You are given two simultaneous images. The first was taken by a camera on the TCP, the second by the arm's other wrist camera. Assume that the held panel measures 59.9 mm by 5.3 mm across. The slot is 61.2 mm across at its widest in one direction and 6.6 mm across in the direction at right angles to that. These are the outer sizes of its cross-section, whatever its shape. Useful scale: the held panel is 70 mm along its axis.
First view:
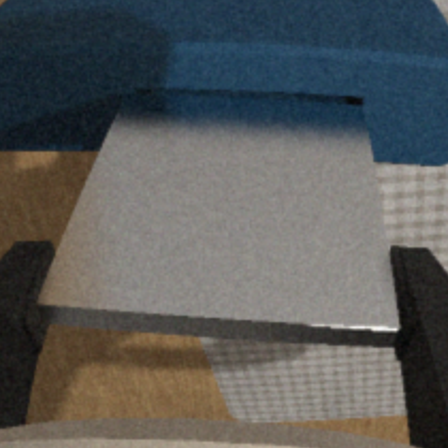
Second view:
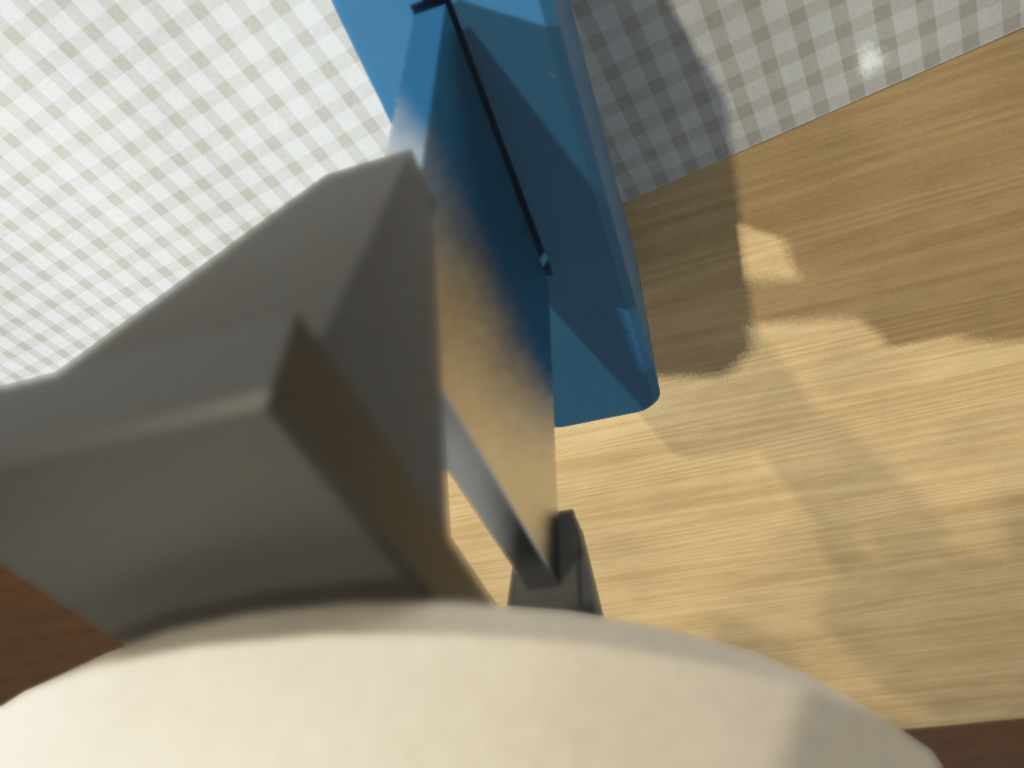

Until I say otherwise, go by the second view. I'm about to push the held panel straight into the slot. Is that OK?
Yes. It's lined up and straight, so guide it straight in.
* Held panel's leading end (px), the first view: (243, 106)
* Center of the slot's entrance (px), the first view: (243, 101)
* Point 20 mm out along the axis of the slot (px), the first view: (238, 145)
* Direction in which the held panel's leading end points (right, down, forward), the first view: [0.08, -0.71, 0.70]
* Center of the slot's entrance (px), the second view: (492, 160)
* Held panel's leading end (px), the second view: (491, 168)
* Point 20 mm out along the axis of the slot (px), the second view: (490, 225)
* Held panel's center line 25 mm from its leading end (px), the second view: (488, 255)
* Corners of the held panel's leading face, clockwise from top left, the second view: (414, 14), (445, 3), (548, 281), (524, 286)
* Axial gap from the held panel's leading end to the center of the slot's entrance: 0.28 cm
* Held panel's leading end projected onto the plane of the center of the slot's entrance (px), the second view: (491, 159)
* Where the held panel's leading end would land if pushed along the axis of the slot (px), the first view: (244, 101)
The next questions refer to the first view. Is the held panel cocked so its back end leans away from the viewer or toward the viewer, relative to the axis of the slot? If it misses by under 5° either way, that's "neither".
neither
